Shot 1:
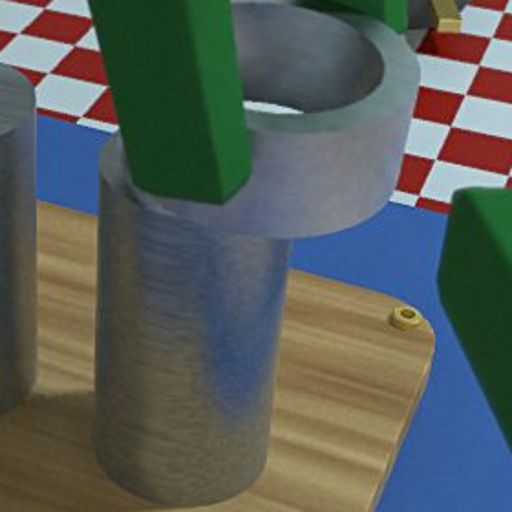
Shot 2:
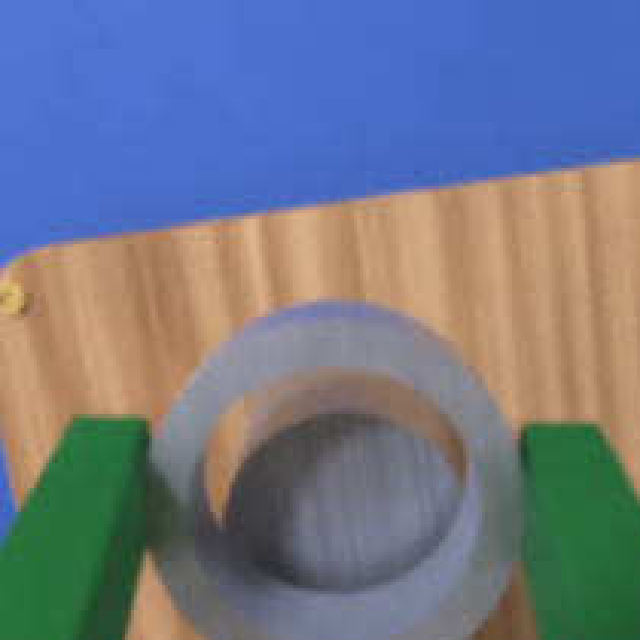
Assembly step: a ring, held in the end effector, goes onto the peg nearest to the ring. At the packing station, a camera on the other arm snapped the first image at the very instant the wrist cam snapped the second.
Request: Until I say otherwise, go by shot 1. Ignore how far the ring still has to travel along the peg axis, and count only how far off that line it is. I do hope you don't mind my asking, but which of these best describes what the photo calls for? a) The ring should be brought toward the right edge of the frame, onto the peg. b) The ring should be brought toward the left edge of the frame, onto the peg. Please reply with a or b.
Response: b
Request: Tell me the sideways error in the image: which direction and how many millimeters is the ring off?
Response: Right, 6.7 mm
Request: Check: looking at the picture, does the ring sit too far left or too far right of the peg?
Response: Too far right
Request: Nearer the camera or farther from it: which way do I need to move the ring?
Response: Farther from it.
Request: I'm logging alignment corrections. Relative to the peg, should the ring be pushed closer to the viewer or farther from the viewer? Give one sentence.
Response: It should be pushed farther from the viewer.
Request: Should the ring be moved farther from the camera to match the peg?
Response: Yes
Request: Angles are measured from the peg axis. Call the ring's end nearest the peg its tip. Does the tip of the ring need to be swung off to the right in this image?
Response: Yes.
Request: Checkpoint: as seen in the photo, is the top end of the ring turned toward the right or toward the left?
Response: right
